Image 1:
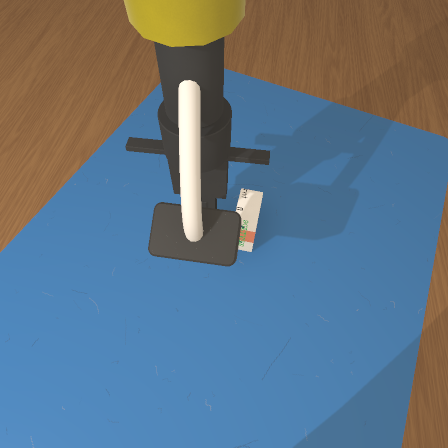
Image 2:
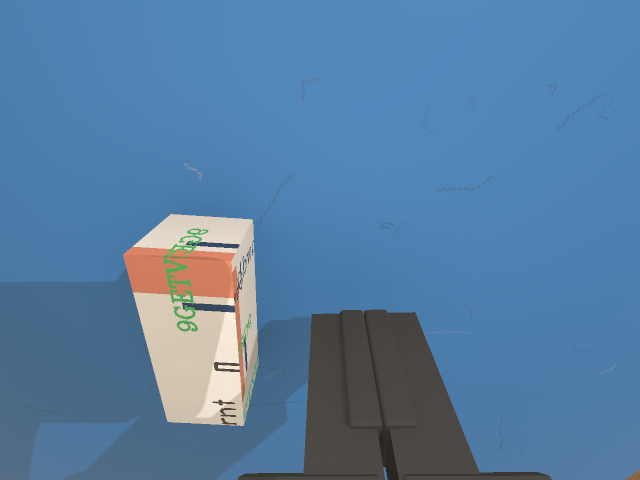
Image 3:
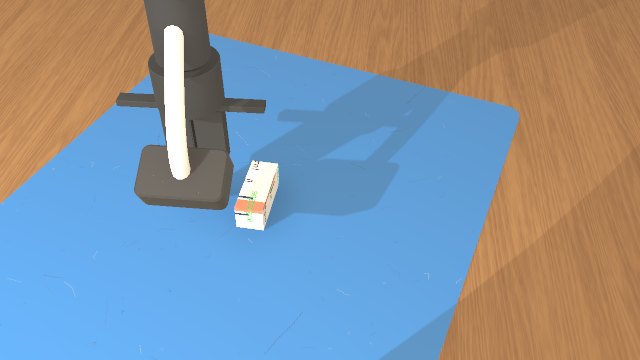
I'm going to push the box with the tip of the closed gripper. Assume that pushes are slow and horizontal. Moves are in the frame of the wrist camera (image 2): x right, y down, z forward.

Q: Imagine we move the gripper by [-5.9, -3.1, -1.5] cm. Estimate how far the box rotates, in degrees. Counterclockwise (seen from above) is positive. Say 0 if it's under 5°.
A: 44

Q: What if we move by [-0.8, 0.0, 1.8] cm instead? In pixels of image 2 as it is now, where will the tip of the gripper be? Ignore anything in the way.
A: [333, 314]

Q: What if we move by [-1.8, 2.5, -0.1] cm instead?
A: [301, 416]
